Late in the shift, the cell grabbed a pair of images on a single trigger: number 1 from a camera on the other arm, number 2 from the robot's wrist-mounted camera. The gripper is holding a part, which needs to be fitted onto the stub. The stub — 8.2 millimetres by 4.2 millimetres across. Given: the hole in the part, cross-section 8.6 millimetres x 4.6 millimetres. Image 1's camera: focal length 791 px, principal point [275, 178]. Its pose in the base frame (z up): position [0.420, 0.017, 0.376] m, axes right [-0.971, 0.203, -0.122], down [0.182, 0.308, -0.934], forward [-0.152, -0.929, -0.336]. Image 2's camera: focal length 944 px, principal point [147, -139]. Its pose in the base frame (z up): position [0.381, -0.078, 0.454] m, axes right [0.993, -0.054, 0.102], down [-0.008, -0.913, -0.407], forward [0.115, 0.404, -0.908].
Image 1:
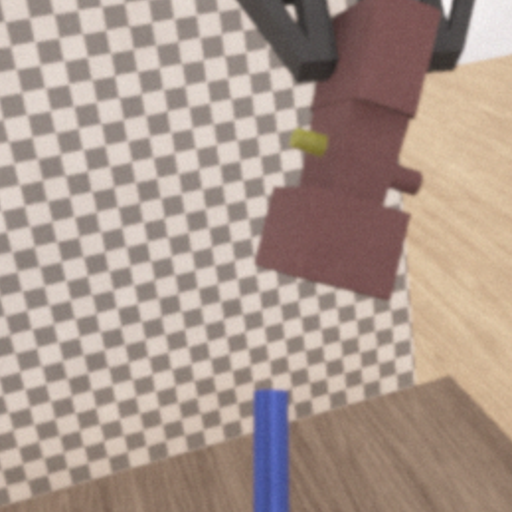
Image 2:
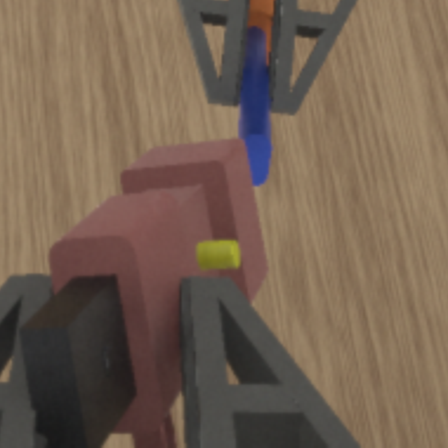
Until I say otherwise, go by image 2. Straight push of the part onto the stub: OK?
No. Tilt the part's rear end 13° right and 14° to the far side, pivoting on its leading end. Turn it 20° clockwise, as seen from its rear end. Shift the part 6.0 mm right and 0.5 mm to the far side. Then push it straight on.
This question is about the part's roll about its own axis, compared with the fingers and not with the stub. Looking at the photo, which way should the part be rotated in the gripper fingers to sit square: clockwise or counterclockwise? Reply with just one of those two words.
clockwise
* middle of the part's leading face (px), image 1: [318, 282]
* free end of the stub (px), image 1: [270, 392]
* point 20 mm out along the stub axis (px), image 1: [270, 229]
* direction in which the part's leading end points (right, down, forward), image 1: [-0.25, 0.96, -0.10]
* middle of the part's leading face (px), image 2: [207, 209]
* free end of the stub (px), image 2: [254, 160]
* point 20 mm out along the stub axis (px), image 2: [256, 250]
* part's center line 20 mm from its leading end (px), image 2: [157, 270]
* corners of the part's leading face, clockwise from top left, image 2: [147, 147], [244, 136], [270, 275], [171, 281]
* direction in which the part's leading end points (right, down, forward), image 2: [0.32, 0.03, 0.95]
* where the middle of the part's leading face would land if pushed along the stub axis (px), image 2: [211, 154]
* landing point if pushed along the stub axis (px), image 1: [320, 391]
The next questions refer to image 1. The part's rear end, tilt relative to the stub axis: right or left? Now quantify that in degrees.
15° right
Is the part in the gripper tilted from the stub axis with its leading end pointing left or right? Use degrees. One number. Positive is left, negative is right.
15
